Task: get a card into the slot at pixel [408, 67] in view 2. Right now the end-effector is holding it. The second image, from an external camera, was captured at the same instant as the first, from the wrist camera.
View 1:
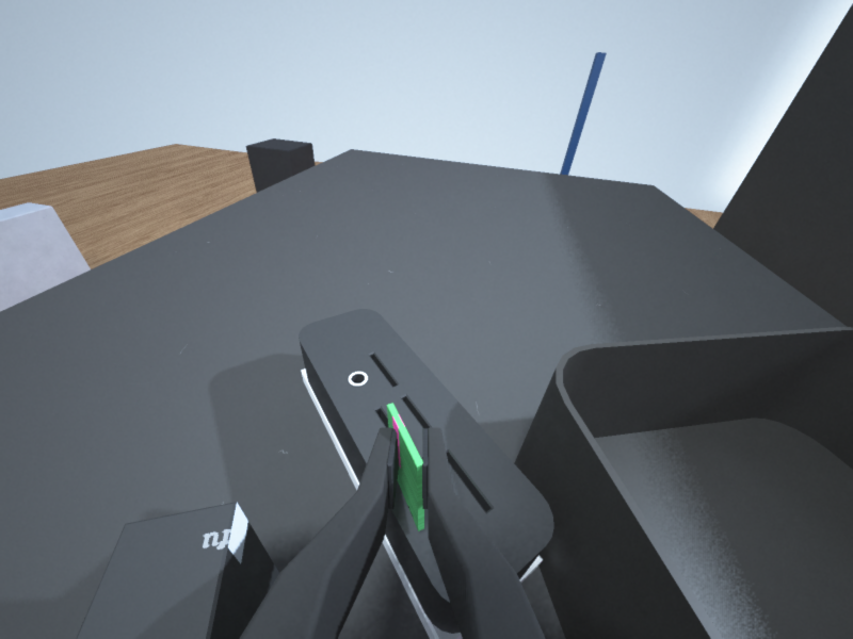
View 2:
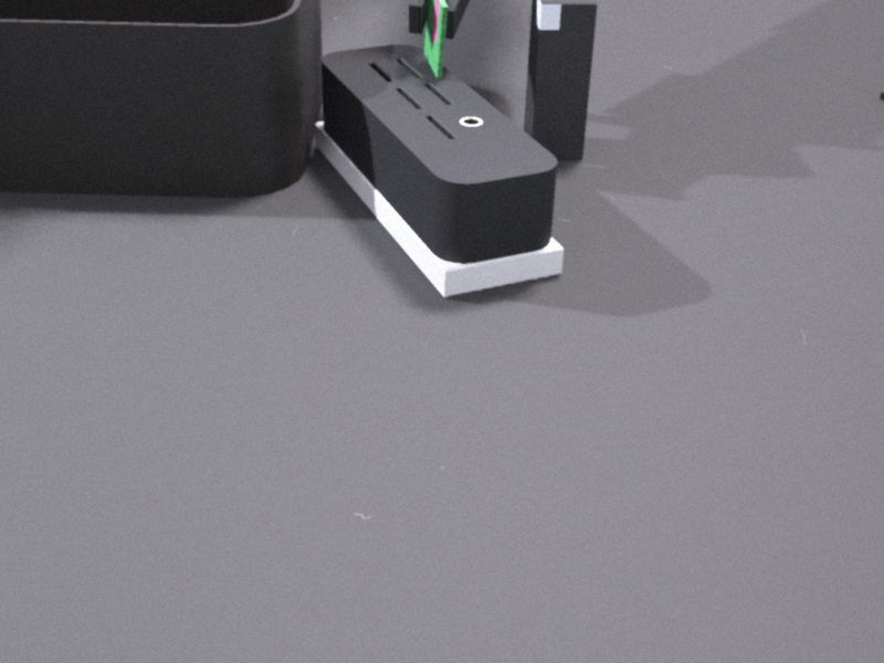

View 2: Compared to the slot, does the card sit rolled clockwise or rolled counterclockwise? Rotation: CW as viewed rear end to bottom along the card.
clockwise

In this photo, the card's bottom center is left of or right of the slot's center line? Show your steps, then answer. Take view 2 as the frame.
Bottom at (432, 65), slot at (408, 67)
Gap along the axis ≈ 1.7 mm
Pushed straight in, it lands at (432, 69)
Its miss has a component of 24.1 px right
Scale that way ≈ 2.35 px/mm
Offset = 24.1 / 2.35 = 10.3 mm
Final answer: right

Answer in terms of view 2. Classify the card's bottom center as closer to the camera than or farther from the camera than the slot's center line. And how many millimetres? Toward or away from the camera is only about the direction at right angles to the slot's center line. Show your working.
View 2: bottom at (432, 65), slot at (408, 67)
View 1: bottom at (407, 496), slot at (437, 498)
Let g be the gap along the axis, d the offset away from view 2's camera, and s the offset to the right in view 2
s ≈ 10.3 mm
In view 2 it looks 0.9 mm out along the axis: 0.94 g + 0.34 d = 0.9
In view 1 it looks -1.6 mm out along the axis: 0.42 g - 0.83 d - 0.37 s = -1.6
Solving: g = 1.6 mm, d = -1.8 mm
Final answer: 1.8 mm closer

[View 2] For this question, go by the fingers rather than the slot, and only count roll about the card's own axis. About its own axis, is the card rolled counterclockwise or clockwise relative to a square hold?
counterclockwise

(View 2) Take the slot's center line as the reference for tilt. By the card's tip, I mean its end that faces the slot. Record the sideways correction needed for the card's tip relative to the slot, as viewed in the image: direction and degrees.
Right, 3°

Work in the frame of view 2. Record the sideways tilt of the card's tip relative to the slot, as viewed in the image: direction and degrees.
Left, 3°

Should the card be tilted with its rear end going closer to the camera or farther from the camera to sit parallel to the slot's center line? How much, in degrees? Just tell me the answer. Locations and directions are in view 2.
7 deg farther

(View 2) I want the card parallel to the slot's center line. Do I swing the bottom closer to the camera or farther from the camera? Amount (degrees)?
7 deg closer
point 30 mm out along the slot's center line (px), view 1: (446, 449)
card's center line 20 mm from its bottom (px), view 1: (405, 458)
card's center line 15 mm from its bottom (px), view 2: (435, 32)
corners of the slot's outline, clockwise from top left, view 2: (395, 58), (400, 58), (422, 76), (417, 77)
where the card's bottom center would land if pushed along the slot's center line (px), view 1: (406, 498)

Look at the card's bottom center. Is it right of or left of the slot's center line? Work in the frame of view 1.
left

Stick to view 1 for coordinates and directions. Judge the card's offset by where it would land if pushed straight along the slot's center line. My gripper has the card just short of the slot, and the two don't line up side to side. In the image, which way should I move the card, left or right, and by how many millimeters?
Right, 10.3 mm
